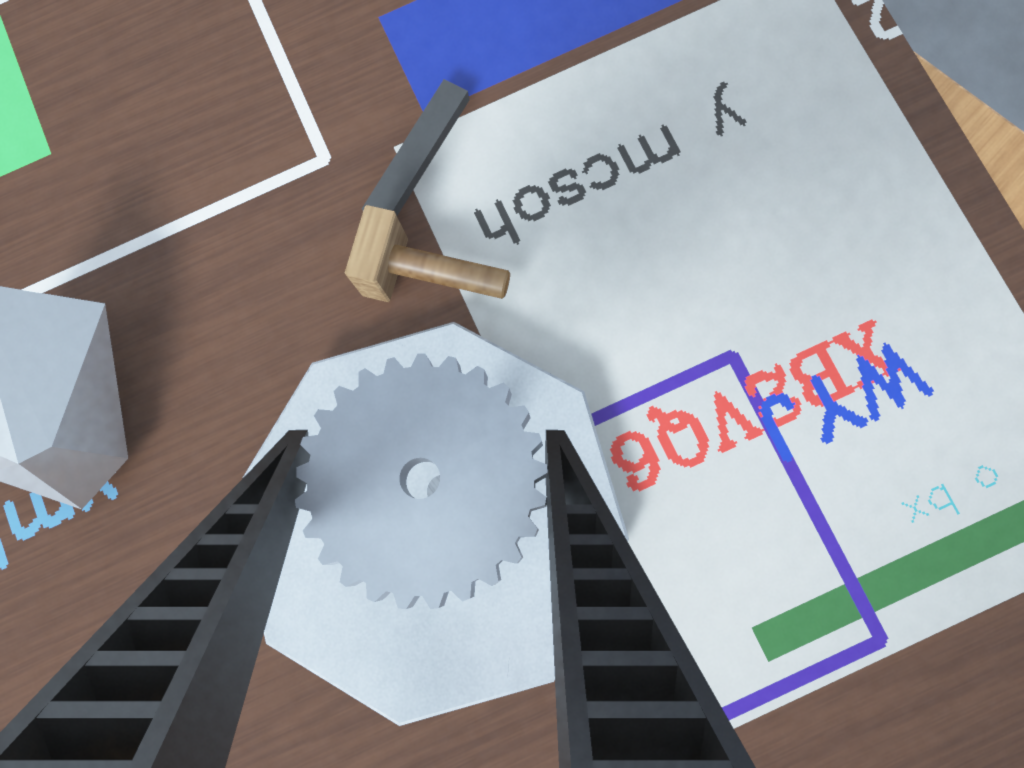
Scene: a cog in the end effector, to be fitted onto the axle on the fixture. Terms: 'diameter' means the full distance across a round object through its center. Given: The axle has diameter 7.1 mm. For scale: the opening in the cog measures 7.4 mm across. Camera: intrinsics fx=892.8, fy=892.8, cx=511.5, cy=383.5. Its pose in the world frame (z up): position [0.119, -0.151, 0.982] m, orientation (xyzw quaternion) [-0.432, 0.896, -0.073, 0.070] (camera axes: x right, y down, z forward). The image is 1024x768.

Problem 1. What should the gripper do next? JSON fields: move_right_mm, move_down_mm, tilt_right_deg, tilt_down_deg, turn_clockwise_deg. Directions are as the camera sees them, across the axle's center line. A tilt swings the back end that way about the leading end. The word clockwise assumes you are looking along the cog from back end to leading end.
{"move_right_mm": 0.0, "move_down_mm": 0.0, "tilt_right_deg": 0, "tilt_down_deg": 0, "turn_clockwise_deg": 0}
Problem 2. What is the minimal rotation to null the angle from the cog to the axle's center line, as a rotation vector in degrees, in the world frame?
[0, 0, 0]
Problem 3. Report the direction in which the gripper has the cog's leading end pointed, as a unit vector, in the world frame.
[0.00, 0.00, -1.00]
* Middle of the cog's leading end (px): (426,481)
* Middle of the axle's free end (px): (443,491)
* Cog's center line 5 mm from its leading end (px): (421,479)
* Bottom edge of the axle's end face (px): (443,507)
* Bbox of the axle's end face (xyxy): [426, 474, 460, 507]
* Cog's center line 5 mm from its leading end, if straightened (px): (421,479)
